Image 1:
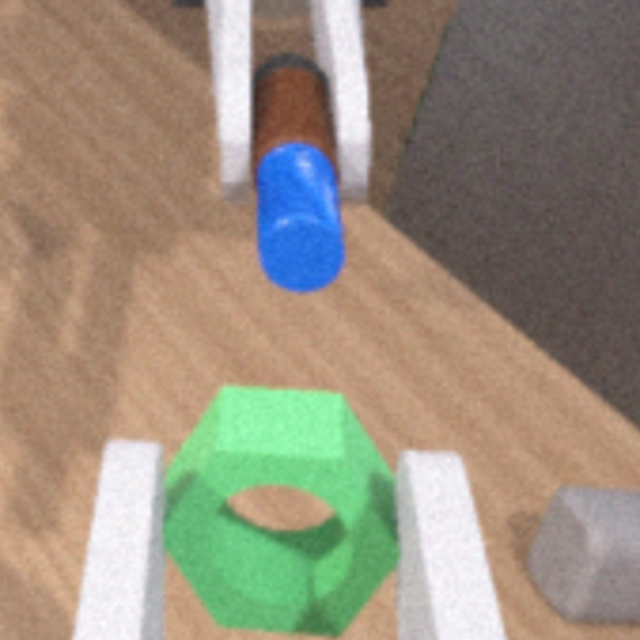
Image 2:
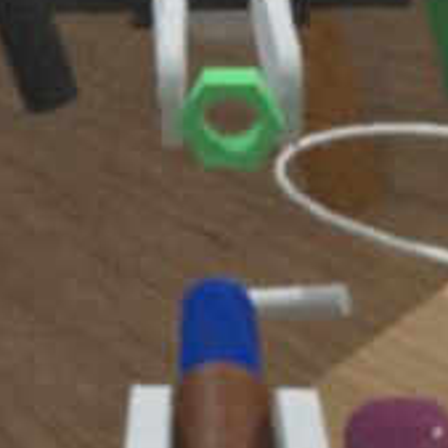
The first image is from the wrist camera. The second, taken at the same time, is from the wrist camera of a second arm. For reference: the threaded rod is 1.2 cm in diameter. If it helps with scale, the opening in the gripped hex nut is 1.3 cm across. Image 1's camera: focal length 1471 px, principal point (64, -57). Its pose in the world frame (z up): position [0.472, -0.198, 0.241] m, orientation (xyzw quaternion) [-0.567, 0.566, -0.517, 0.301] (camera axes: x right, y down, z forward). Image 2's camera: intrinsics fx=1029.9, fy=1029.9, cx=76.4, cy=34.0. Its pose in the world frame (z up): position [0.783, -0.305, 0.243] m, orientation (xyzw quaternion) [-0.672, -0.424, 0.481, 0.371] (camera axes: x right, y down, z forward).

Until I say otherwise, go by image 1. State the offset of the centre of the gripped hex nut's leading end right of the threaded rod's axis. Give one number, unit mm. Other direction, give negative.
-3.6
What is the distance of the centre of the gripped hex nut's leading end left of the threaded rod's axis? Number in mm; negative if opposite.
3.6
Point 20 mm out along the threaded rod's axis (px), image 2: (215, 249)
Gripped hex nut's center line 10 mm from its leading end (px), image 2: (231, 110)
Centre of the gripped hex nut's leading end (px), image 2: (230, 126)
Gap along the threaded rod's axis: 58.0 mm
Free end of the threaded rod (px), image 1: (301, 256)
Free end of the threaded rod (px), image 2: (217, 309)
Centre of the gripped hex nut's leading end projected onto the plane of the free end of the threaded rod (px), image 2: (242, 262)
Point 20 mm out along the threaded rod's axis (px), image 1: (307, 337)
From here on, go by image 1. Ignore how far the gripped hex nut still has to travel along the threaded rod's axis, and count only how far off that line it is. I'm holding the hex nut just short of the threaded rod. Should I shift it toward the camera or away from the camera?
I should shift it away from the camera.
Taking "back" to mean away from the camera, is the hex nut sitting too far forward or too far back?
too far forward
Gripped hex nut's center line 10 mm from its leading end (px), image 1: (278, 544)
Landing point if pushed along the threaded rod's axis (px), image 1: (271, 199)
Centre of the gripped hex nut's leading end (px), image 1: (281, 474)
